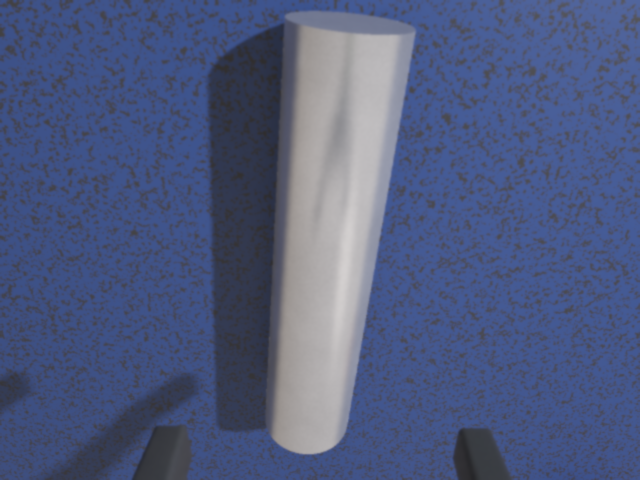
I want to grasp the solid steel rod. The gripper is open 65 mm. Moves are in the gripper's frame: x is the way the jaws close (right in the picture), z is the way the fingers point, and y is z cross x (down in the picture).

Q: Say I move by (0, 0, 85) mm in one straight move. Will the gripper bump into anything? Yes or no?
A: No

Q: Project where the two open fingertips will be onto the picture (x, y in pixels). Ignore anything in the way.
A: (239, 255) and (407, 256)

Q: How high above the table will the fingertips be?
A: 8 mm

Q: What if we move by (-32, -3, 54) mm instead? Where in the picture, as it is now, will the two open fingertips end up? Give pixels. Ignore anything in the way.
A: (130, 296) and (325, 297)
